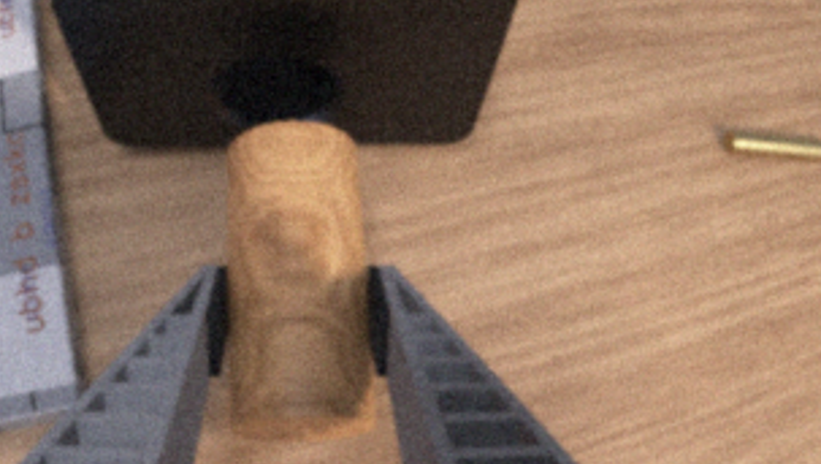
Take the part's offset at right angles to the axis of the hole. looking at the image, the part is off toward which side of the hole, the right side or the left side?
the right side

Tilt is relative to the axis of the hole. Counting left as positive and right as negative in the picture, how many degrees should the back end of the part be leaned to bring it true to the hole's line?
2°

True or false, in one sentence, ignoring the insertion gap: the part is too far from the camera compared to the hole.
False, it is not too far from the camera.
